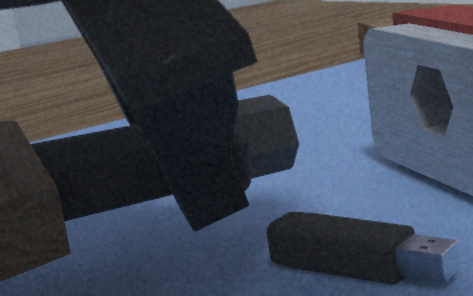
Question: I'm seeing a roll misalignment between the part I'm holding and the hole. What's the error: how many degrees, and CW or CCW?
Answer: 8° CW

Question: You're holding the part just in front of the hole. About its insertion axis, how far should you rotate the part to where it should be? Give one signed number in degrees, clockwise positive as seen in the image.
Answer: -8°

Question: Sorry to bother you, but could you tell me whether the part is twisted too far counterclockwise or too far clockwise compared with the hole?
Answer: Clockwise
